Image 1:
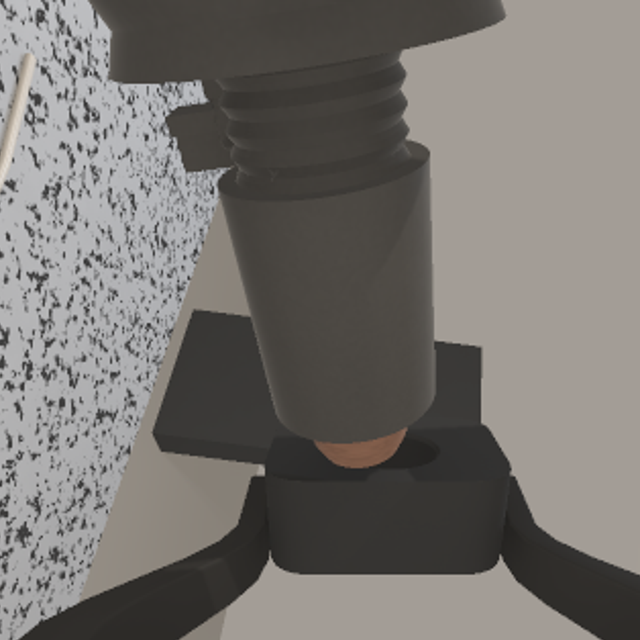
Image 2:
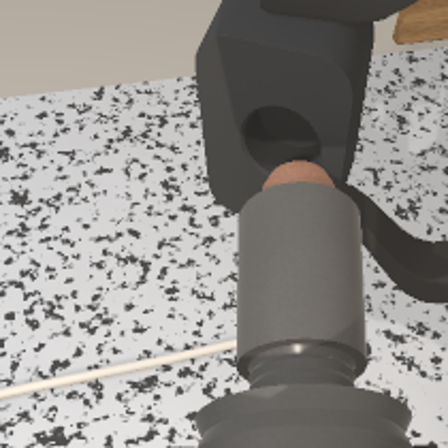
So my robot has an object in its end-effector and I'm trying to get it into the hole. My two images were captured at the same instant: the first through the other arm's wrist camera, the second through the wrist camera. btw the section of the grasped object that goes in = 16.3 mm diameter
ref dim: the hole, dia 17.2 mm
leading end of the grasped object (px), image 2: (298, 183)

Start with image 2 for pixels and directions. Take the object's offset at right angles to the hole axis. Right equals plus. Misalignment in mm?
6.4 mm
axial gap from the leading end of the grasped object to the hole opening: 0.33 cm
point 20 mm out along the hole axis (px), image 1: (393, 341)

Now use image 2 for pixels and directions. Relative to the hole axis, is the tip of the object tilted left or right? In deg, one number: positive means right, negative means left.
-18
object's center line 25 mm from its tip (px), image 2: (300, 283)
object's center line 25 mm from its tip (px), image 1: (342, 310)
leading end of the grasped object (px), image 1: (361, 442)

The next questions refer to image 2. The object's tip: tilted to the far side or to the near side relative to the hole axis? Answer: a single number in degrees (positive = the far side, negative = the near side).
-2

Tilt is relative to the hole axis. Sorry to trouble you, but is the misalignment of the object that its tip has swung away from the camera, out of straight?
No
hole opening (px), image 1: (390, 448)
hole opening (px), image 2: (280, 146)
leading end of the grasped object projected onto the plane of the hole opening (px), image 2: (302, 172)
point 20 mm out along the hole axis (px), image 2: (253, 215)
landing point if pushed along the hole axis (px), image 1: (361, 459)

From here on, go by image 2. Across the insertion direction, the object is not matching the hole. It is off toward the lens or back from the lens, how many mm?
Back from the lens, 4.1 mm.

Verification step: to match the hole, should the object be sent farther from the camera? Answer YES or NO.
NO
